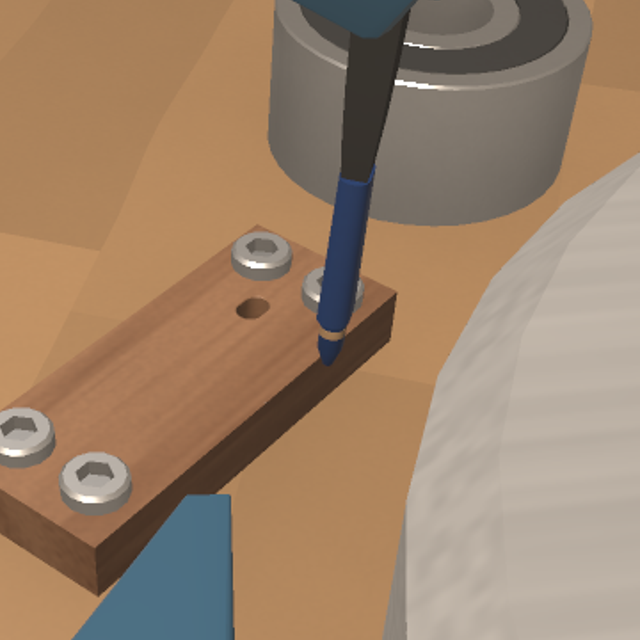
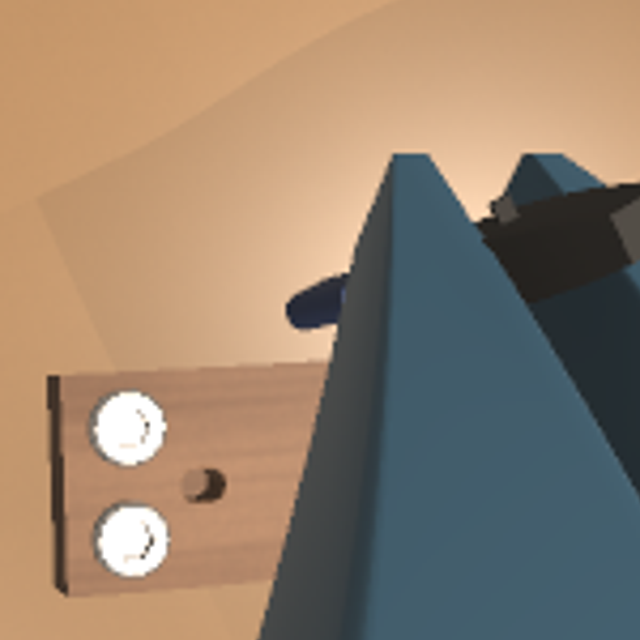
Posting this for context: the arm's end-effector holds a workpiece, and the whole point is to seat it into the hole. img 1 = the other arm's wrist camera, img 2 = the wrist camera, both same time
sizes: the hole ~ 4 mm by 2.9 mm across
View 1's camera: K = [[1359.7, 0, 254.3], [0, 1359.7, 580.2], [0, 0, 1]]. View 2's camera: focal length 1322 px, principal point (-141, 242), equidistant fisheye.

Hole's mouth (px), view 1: (253, 307)
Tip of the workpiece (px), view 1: (327, 361)
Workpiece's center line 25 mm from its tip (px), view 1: (366, 115)
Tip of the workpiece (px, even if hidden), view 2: (299, 308)
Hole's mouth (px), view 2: (203, 485)
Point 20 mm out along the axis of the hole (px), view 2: (280, 502)
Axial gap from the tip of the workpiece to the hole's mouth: 5.4 mm
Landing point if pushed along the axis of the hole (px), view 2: (278, 312)
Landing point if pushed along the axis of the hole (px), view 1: (323, 403)

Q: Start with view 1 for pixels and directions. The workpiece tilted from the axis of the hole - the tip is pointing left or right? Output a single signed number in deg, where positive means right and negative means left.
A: -3

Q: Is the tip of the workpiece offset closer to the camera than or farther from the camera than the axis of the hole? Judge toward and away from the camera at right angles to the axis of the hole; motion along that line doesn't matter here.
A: Closer

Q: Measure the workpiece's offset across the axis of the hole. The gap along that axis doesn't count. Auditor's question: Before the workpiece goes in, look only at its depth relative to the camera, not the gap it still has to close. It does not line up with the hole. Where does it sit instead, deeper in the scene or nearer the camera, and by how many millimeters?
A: Nearer the camera, 14.5 mm

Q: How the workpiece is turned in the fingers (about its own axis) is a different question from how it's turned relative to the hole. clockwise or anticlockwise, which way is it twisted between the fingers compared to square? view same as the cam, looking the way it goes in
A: anticlockwise

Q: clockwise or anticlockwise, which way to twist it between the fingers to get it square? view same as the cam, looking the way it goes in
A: clockwise

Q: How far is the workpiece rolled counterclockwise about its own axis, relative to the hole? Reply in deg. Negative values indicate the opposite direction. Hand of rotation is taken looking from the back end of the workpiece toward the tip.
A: 24

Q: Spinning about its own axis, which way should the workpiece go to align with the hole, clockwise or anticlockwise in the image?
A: It should go clockwise.

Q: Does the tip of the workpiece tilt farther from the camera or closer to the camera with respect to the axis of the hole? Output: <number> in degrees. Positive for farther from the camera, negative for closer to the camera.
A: -4

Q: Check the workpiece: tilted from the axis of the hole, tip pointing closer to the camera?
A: Yes

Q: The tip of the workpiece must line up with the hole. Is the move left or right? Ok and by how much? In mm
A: Left, 7.9 mm

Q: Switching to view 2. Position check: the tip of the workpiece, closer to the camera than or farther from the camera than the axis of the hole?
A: Farther

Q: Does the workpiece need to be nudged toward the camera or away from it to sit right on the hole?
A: Toward it
